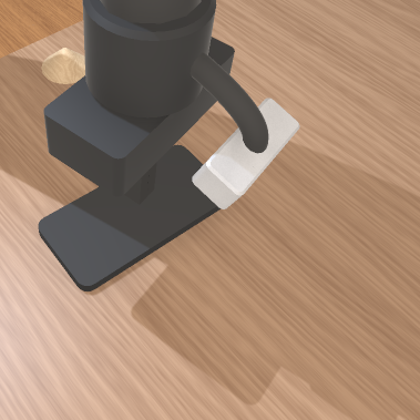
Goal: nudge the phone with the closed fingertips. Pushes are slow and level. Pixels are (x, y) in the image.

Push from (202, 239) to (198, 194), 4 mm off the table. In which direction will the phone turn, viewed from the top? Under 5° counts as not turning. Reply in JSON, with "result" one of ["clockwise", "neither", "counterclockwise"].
{"result": "counterclockwise"}
